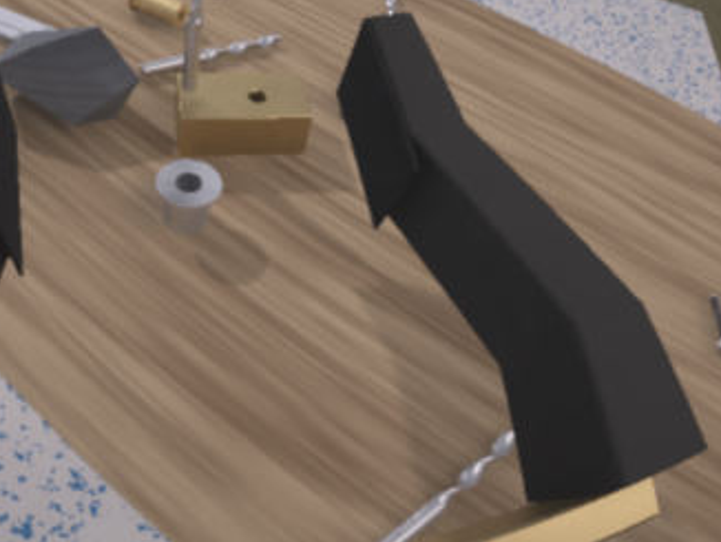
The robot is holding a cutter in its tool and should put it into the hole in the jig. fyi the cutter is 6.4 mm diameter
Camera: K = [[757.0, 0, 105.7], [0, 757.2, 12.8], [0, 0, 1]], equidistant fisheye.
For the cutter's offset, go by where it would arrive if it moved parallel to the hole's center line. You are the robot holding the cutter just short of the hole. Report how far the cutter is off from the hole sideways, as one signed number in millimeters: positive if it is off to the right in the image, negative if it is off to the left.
-28.0 mm
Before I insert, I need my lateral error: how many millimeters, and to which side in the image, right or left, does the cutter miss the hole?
28.0 mm, left
